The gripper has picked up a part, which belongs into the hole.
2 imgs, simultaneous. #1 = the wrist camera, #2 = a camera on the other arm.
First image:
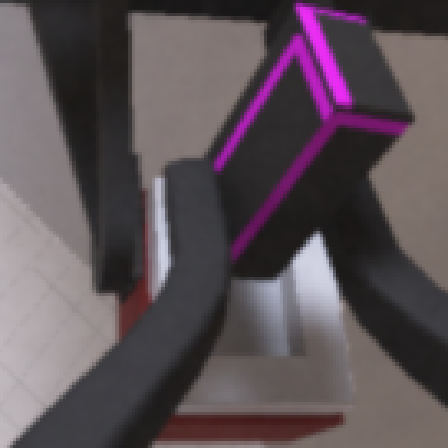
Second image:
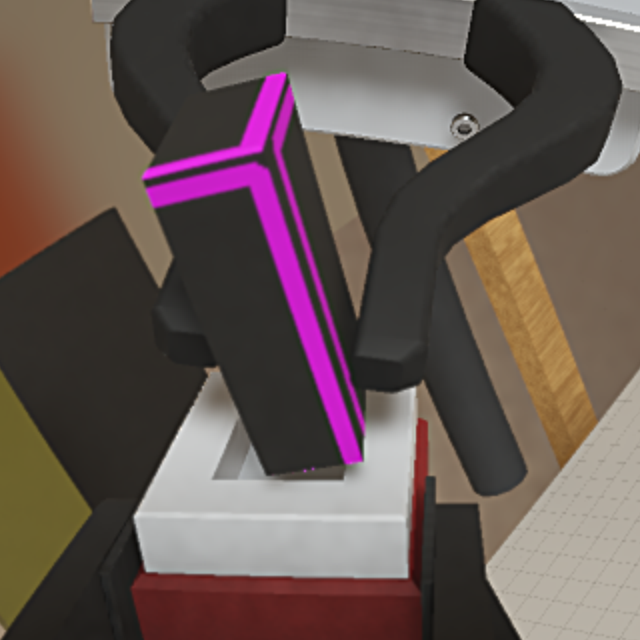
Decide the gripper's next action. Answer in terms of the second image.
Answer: Swing the part's rear end 12° right and 13° to the far side, pivoting on its leading end. Shift the part 3.3 mm left and 6.9 mm to the far side. Then slide it straight in.

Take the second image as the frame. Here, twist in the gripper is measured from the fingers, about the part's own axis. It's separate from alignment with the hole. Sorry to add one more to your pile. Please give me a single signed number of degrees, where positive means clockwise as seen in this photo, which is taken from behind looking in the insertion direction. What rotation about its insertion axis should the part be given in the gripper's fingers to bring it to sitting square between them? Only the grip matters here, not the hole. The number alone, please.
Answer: 5

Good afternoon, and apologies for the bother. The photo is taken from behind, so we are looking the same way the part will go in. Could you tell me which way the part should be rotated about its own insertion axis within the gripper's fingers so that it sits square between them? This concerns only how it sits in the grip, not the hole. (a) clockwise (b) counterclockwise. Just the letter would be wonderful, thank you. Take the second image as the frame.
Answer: a

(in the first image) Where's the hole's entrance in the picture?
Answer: [251, 284]

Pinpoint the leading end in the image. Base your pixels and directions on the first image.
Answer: [228, 231]

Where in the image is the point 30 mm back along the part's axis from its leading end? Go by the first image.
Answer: [336, 81]

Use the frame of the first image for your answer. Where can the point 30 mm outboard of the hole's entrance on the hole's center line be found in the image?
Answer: [334, 203]

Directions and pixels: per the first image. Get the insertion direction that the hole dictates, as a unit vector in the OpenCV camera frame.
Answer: [-0.14, 0.45, 0.88]

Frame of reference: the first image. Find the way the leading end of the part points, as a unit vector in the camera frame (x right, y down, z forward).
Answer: [-0.30, 0.65, 0.70]

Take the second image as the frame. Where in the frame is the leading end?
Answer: [320, 414]

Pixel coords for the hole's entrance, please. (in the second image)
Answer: [291, 432]

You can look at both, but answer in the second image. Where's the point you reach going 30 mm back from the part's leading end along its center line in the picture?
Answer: [231, 157]

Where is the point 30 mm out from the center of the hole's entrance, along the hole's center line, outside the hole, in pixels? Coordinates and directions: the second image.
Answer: [272, 170]

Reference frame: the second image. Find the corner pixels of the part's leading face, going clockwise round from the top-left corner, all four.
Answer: [282, 371], [368, 356], [364, 463], [267, 478]

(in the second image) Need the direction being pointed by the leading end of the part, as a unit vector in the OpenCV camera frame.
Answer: [0.17, 0.73, 0.66]

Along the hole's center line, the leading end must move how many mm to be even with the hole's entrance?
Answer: 5.5 mm

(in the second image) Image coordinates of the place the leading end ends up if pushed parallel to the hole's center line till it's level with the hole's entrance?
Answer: [323, 459]

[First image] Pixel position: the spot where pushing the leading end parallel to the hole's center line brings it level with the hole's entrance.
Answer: [218, 244]

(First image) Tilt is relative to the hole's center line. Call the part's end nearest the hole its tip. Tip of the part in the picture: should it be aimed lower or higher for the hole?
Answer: higher

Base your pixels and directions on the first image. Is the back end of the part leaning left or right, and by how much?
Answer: Right, 10°

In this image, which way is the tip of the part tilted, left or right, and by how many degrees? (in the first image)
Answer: Left, 10 degrees
